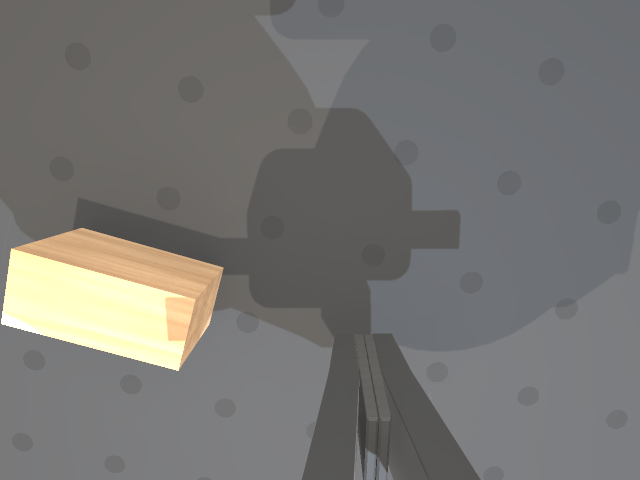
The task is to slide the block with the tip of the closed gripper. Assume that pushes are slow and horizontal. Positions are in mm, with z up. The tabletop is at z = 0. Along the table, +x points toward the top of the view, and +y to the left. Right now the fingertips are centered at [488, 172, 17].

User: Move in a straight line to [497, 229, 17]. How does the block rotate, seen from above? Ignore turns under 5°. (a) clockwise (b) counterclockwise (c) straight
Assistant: a

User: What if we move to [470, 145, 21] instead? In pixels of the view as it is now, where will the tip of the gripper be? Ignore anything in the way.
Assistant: [455, 424]
